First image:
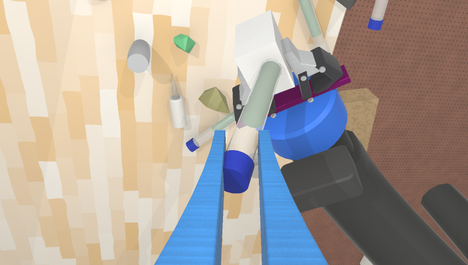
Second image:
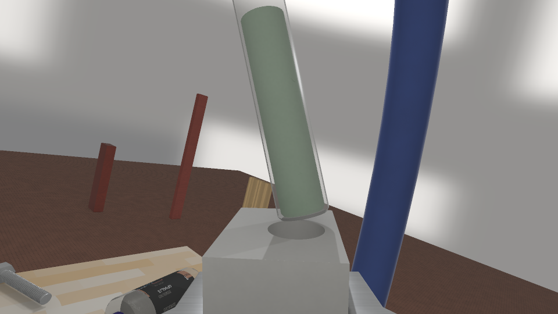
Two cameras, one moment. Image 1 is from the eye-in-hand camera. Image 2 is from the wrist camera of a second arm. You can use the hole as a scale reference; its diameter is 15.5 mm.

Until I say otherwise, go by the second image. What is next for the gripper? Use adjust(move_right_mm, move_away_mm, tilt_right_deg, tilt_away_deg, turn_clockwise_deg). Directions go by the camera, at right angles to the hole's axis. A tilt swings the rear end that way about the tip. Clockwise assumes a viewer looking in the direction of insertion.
adjust(-2.1, -4.3, 13, -6, 0)
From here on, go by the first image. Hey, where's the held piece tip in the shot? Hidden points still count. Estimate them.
[271, 67]
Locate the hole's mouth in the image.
[270, 71]
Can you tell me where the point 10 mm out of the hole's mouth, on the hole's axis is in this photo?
[271, 79]
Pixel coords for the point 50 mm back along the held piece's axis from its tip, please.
[255, 111]
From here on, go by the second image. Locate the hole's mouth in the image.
[296, 229]
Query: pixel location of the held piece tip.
[303, 214]
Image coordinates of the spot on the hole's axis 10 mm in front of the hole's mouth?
[296, 192]
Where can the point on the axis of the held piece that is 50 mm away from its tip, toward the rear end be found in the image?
[267, 43]
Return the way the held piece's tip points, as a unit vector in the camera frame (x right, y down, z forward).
[0.21, 0.98, -0.03]
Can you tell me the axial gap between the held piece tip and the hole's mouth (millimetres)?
2.8 mm
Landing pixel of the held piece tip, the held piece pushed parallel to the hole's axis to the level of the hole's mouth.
[303, 224]
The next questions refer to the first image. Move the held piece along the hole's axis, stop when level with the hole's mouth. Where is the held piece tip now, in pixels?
[271, 65]
